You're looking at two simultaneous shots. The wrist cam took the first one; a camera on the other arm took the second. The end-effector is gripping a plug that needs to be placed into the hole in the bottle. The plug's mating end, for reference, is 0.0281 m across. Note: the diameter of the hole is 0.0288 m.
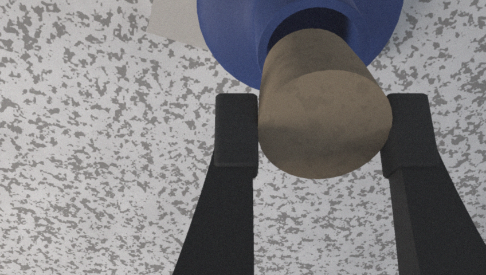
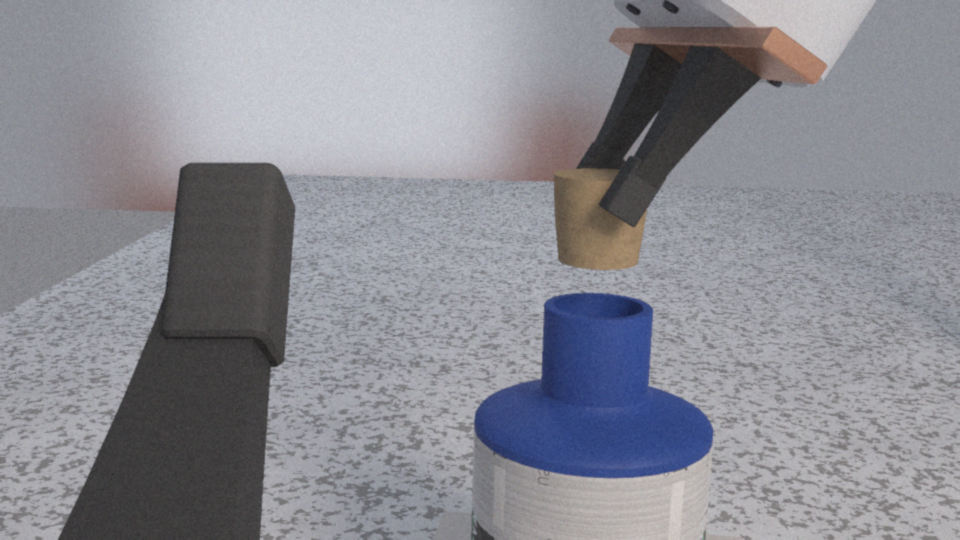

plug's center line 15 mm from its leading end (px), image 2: (600, 213)
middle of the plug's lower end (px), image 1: (308, 71)
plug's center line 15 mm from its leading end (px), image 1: (316, 100)
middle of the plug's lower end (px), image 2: (597, 261)
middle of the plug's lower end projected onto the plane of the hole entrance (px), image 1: (301, 47)
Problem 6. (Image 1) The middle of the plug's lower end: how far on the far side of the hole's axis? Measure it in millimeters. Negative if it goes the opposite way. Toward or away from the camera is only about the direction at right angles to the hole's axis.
-3.2
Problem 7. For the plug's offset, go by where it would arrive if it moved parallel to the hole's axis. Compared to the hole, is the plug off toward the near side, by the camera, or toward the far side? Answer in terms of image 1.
Toward the near side, 3.2 mm.
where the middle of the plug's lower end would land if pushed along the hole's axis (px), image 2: (595, 308)
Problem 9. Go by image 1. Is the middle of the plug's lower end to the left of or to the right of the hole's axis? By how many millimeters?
2.8 mm left
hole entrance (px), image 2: (598, 305)
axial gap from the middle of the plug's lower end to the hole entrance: 15.5 mm
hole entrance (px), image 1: (313, 53)
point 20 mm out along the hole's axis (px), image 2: (601, 244)
